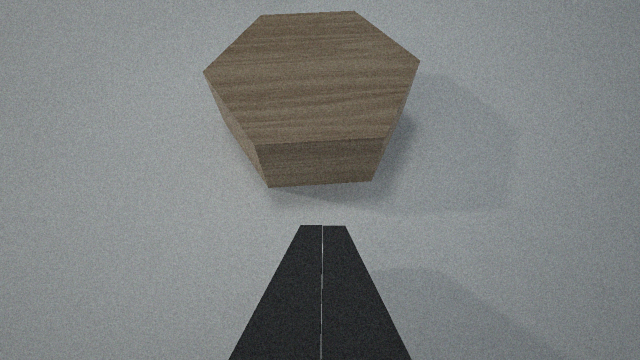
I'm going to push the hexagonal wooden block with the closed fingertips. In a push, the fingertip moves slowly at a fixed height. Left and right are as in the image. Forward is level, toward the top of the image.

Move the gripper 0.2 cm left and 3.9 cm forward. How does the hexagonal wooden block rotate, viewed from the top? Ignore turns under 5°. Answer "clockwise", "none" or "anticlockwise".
none
